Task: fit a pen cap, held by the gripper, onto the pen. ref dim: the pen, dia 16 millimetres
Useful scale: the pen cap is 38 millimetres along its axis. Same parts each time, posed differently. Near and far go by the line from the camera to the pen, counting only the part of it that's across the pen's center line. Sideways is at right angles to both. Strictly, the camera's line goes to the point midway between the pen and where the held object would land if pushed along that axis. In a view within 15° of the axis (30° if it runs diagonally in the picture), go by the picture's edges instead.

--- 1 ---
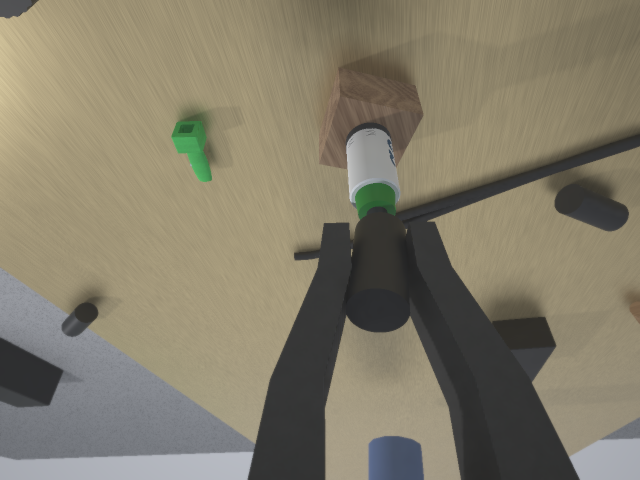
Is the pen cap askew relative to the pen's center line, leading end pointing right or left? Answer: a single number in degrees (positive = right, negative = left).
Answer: 5
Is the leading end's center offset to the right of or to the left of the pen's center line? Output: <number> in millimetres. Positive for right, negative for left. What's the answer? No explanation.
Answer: 0.3
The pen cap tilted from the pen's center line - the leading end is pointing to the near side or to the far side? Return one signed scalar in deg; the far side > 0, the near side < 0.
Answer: 16
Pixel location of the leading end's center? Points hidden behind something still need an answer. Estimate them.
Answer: (380, 232)
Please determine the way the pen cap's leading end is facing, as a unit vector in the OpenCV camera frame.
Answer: [0.14, -0.60, 0.79]

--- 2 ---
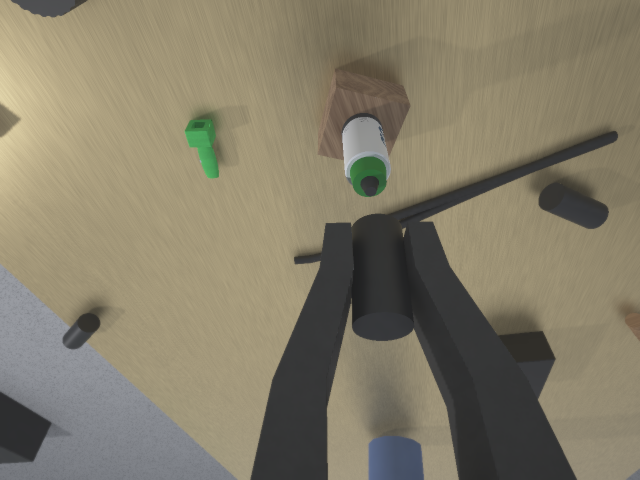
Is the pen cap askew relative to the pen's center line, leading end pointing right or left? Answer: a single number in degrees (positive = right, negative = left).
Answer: 3
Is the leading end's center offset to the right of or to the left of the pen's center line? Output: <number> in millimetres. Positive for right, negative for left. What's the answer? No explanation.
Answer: -0.1
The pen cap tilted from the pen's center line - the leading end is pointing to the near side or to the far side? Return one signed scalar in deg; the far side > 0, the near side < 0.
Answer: -6
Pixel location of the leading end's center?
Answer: (376, 230)
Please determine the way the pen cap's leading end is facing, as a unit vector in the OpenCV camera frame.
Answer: [0.04, -0.77, 0.64]

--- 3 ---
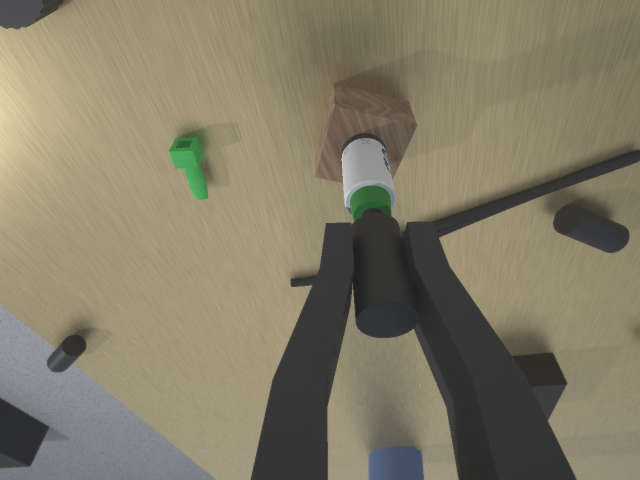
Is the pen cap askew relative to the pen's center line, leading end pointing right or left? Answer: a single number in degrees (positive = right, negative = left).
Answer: 0
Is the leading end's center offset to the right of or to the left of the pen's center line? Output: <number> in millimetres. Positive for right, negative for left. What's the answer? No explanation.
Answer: 0.0
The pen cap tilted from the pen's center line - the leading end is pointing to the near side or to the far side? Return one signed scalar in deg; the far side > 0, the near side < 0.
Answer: 0
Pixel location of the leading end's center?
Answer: (374, 231)
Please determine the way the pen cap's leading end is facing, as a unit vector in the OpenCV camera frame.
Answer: [0.00, -0.70, 0.72]

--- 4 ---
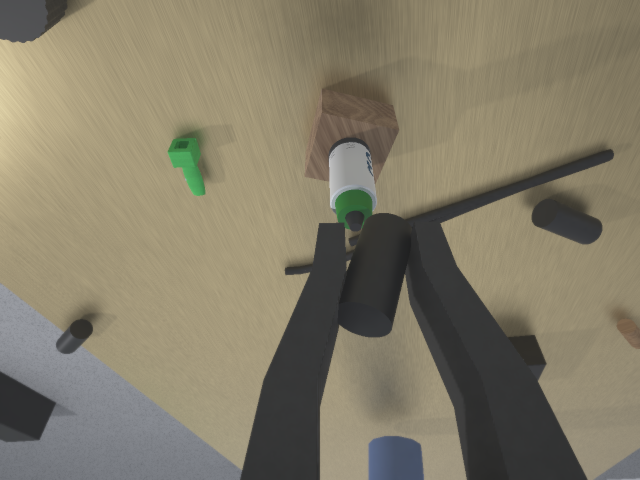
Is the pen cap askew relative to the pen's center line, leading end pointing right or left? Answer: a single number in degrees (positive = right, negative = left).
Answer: 18
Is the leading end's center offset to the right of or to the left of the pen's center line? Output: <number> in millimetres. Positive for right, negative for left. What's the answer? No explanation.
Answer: 12.0
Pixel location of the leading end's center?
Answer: (388, 231)
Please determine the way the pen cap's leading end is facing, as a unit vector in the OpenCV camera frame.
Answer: [0.32, -0.71, 0.63]

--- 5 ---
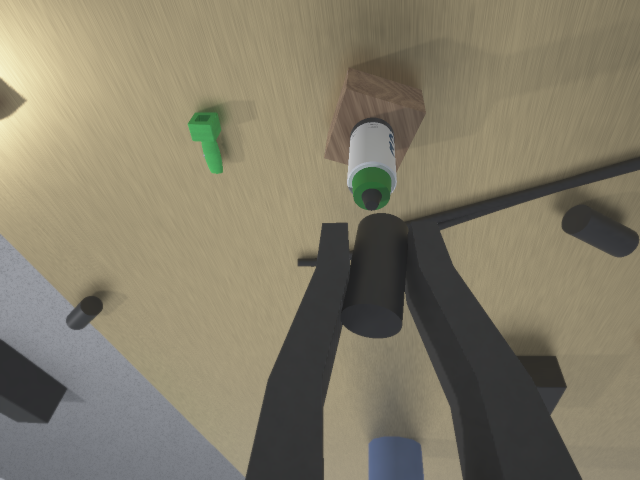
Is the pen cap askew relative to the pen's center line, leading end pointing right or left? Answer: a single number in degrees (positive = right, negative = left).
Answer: 6
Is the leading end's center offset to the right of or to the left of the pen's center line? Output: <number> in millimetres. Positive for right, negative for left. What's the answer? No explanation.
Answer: 4.1
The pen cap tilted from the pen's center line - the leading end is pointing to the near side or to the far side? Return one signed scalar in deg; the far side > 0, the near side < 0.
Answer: -1
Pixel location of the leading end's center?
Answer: (382, 231)
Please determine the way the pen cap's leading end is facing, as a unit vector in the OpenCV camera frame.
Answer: [0.20, -0.72, 0.67]

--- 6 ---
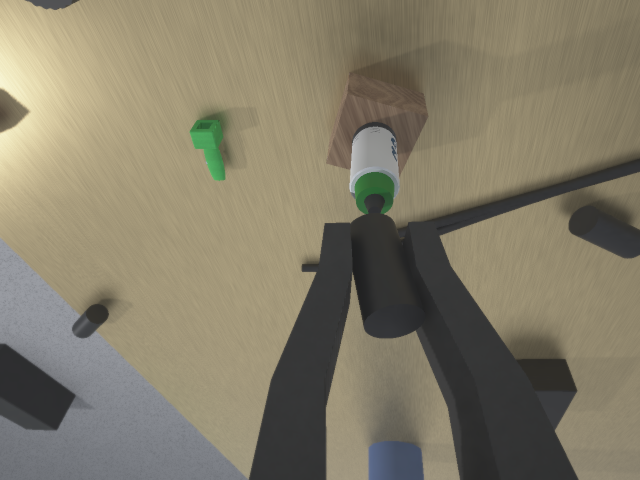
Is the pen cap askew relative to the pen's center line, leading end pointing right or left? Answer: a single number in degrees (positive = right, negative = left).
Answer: -11
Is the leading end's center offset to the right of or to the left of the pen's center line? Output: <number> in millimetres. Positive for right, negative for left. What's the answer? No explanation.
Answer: -1.5
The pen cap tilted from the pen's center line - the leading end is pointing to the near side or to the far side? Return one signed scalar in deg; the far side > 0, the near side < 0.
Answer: -2
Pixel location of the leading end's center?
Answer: (370, 231)
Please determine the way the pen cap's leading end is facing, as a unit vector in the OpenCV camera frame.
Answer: [-0.09, -0.71, 0.70]

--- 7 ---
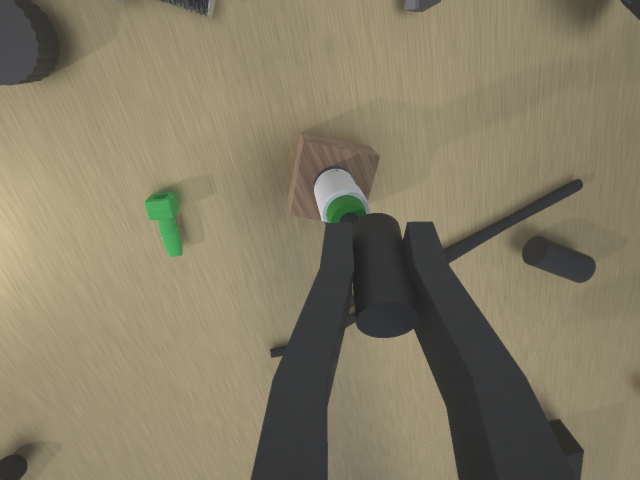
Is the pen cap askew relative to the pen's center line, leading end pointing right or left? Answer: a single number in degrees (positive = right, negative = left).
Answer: 13
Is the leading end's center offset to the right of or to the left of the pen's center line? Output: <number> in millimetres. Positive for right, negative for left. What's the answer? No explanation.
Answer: 6.7
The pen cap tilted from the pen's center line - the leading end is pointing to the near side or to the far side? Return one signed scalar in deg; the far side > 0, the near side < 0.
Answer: -14
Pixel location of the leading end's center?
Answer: (374, 231)
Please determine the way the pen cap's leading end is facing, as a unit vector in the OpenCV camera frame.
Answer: [0.00, -0.70, 0.72]

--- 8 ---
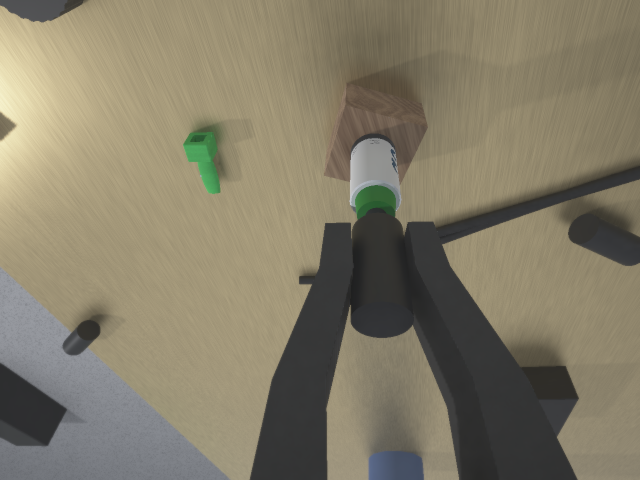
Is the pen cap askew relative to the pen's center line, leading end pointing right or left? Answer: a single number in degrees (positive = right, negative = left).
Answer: 0
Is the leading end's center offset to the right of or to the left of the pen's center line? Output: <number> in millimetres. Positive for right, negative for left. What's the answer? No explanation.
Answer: 0.1
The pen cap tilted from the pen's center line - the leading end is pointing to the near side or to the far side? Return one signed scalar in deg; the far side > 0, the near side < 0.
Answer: 0
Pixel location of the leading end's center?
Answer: (377, 231)
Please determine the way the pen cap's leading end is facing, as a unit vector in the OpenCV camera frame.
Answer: [0.07, -0.69, 0.72]
